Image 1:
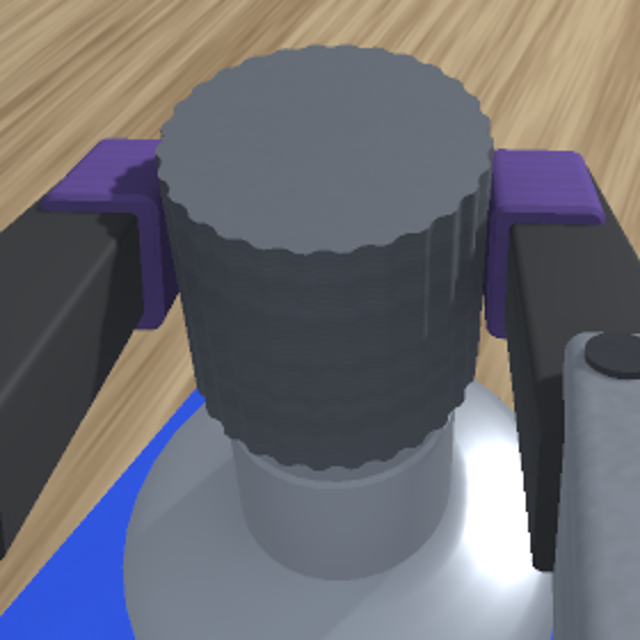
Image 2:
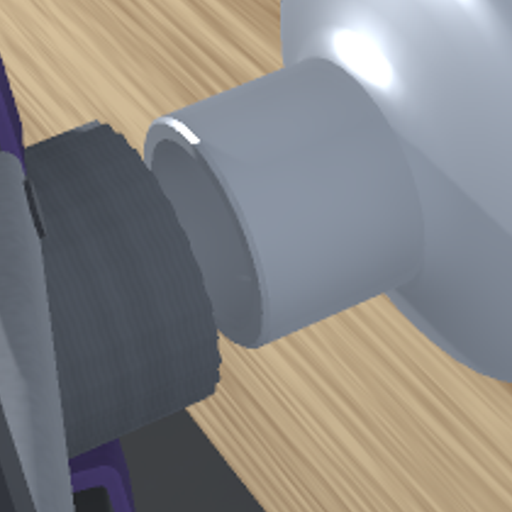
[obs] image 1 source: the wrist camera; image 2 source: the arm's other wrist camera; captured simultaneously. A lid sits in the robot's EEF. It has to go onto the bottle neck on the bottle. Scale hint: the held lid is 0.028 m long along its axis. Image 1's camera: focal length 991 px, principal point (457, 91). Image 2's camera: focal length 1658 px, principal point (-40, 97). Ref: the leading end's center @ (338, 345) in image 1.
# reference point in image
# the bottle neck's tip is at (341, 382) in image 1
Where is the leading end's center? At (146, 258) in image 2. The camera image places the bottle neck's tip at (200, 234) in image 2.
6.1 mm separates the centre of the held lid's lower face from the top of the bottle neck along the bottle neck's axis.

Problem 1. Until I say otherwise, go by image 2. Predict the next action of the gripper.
It's lined up and straight, so push it straight on.
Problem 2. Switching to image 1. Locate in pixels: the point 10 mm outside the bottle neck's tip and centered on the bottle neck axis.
(338, 319)
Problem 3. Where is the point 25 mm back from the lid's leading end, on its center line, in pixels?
(328, 158)
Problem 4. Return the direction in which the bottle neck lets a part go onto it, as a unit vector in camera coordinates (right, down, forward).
[-0.04, 0.81, 0.58]
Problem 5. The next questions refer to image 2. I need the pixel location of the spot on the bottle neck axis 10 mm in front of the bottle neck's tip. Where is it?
(109, 272)
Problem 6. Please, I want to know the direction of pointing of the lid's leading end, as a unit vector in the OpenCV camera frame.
[0.91, -0.35, 0.22]
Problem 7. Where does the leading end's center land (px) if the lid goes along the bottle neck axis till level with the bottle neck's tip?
(200, 236)
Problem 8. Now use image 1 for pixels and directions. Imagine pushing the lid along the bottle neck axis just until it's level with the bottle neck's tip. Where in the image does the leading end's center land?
(340, 383)
